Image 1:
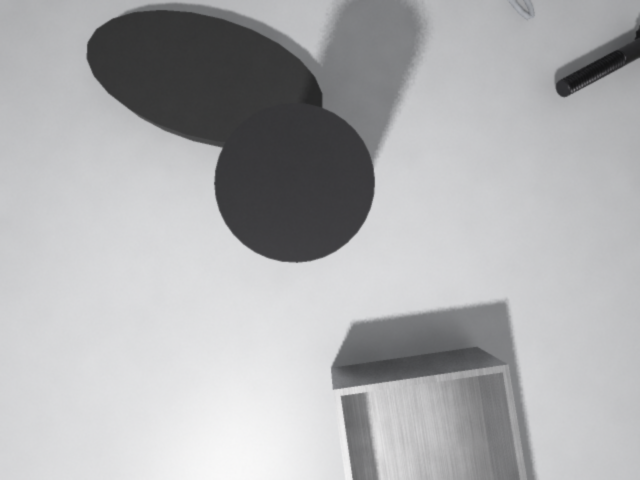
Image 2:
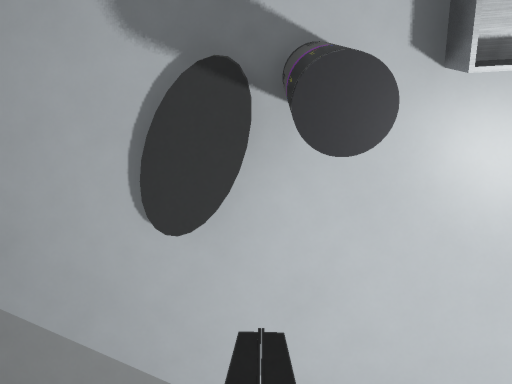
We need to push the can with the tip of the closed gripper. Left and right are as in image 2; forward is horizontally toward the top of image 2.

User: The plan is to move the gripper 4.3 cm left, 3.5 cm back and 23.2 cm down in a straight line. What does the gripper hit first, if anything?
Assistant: Nothing
